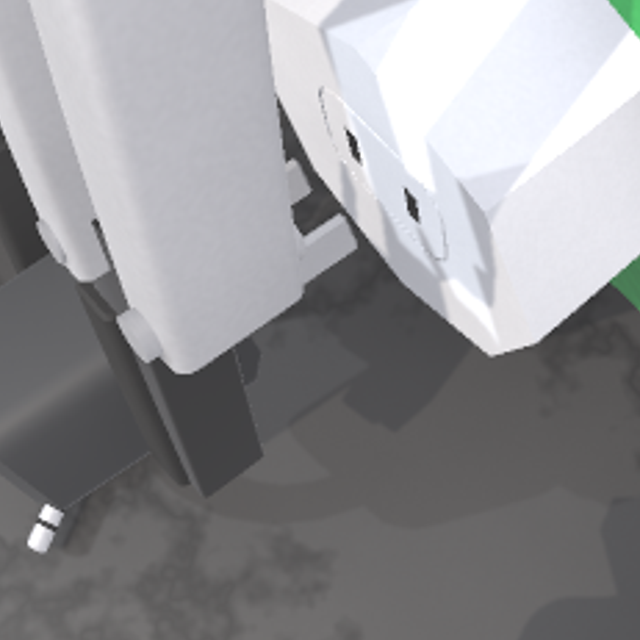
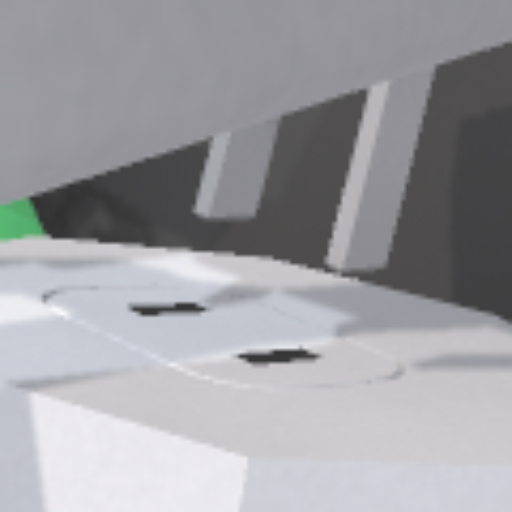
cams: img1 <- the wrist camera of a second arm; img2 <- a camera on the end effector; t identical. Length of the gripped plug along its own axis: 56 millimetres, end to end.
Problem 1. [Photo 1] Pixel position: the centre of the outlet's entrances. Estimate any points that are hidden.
(382, 175)
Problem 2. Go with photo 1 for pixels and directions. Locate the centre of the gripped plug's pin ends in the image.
(326, 201)
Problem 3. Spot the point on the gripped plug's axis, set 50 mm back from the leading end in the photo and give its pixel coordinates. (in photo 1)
(21, 405)
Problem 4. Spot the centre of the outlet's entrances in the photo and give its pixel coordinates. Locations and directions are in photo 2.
(222, 331)
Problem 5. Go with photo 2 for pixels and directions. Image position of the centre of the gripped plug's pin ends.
(287, 243)
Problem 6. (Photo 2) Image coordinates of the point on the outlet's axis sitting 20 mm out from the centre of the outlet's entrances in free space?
(270, 72)
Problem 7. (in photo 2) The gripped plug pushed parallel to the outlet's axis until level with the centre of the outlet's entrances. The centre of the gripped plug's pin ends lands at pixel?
(269, 342)
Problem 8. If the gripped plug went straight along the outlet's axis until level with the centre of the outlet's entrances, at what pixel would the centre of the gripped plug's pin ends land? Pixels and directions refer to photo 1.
(370, 169)
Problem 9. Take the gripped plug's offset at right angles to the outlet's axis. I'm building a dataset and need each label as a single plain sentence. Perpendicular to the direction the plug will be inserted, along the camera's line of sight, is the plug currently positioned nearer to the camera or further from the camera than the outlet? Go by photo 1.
It is positioned further from the camera.
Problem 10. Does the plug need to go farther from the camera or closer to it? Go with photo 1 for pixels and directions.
Closer to the camera, by 3.4 mm.
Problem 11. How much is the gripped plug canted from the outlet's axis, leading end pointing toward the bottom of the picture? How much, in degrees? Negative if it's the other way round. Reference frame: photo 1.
+2
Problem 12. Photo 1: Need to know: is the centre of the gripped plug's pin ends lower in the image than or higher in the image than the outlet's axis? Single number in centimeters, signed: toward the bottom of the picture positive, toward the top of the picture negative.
-0.17
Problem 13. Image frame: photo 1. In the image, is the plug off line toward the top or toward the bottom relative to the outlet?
Toward the top
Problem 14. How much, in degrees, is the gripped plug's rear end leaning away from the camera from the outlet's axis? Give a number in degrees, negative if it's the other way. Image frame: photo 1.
+4
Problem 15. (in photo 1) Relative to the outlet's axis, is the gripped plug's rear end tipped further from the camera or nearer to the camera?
Further
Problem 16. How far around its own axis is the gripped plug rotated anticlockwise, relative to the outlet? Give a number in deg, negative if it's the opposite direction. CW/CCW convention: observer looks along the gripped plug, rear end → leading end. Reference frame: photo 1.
+11
